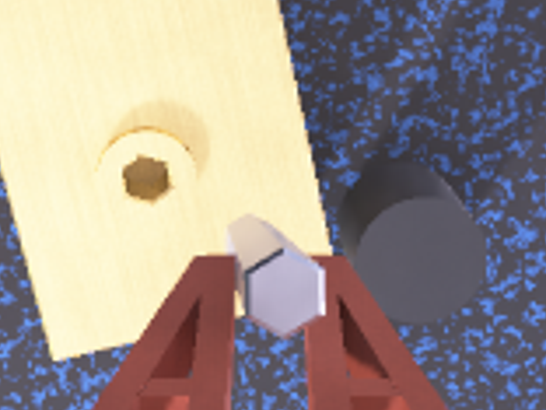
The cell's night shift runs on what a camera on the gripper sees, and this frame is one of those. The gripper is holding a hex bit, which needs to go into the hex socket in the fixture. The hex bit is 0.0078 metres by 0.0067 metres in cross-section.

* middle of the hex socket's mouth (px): (146, 179)
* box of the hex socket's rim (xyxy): [122, 156, 170, 202]
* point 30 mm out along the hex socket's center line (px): (150, 247)
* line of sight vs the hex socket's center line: 18°
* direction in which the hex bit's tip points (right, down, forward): [-0.05, 0.09, 0.99]
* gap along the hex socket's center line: 27.6 mm
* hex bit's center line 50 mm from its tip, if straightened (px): (293, 406)
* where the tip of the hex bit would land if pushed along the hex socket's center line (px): (233, 178)

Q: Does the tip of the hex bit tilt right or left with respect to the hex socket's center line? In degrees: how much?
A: right, 1°

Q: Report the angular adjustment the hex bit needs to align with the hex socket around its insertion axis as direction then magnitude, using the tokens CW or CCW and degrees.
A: CCW 12

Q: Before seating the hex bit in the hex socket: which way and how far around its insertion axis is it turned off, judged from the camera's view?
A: clockwise 12°

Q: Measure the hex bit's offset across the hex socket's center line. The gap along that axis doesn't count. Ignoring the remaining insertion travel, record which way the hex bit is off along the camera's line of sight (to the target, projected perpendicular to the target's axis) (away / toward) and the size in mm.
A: Away, 2.3 mm

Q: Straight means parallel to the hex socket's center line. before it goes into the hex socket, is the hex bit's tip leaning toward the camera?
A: no

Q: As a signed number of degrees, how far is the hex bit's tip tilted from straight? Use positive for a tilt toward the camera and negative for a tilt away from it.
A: -18°
